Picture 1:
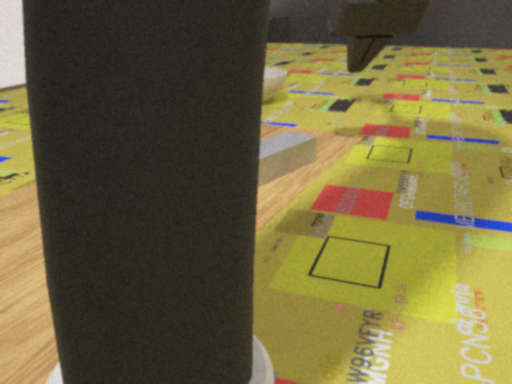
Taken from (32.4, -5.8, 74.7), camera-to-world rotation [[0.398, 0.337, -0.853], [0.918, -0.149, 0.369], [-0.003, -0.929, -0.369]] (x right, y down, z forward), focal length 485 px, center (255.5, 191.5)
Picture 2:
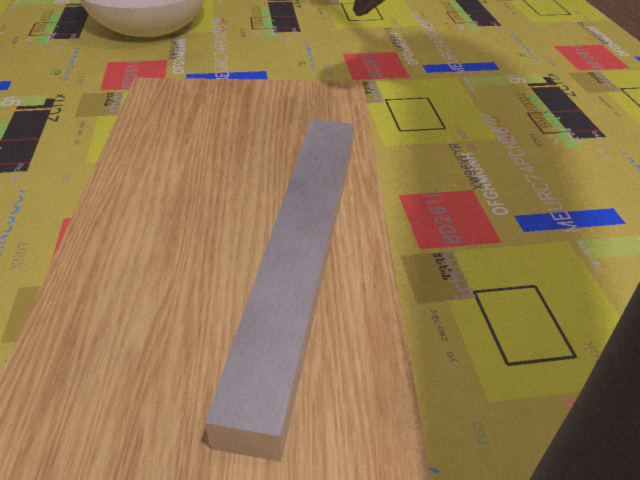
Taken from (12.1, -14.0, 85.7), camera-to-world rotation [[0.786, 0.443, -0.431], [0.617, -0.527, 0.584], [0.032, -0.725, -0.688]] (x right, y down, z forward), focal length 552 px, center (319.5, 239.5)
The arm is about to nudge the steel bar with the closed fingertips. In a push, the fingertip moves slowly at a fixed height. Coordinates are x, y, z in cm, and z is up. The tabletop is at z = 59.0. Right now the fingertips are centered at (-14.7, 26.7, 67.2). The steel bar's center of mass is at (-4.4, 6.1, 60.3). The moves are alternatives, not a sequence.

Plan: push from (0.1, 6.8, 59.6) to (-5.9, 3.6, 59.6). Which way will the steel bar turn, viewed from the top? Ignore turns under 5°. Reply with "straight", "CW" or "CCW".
CW

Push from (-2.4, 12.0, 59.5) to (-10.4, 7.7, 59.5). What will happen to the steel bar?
It slides, and turns counterclockwise by about 25° (seen from above).

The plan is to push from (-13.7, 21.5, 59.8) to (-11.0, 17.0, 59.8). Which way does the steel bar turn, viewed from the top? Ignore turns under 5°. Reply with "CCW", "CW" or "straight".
straight

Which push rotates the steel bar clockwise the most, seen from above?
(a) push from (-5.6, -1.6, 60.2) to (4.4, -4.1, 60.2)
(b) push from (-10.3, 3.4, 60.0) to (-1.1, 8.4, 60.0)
(b)

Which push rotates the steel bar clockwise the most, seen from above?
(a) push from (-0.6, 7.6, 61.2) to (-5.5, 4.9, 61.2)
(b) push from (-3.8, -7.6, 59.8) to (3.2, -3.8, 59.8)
(a)
